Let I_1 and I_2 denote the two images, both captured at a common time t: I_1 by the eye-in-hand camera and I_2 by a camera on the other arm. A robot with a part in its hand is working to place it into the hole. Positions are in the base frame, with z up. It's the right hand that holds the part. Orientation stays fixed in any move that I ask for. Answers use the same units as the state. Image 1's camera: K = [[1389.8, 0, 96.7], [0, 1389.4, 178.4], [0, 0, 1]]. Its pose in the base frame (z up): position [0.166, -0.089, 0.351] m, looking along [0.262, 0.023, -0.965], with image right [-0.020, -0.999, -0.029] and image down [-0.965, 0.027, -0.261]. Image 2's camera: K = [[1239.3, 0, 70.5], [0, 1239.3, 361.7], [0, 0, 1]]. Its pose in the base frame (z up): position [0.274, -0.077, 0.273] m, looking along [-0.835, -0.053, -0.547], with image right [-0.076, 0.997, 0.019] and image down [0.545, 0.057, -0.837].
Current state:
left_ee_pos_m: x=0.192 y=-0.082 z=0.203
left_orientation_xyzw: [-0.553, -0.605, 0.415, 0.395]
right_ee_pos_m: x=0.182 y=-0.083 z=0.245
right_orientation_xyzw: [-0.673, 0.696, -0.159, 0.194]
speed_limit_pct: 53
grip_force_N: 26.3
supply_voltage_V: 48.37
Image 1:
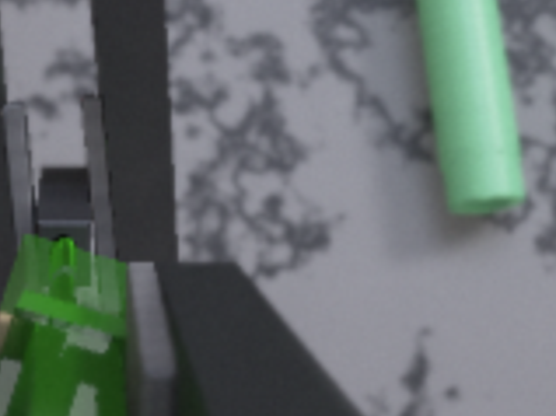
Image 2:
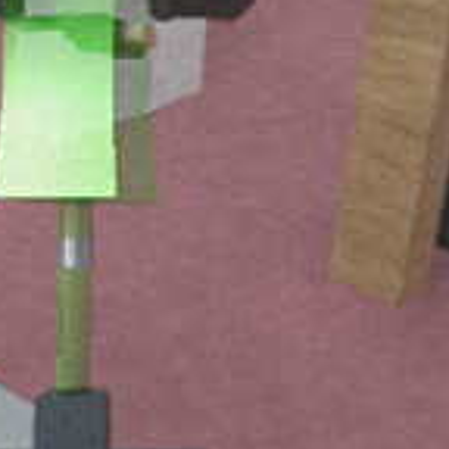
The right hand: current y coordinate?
-0.083
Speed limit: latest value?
53%
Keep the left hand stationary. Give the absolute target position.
x=0.192 y=-0.082 z=0.203
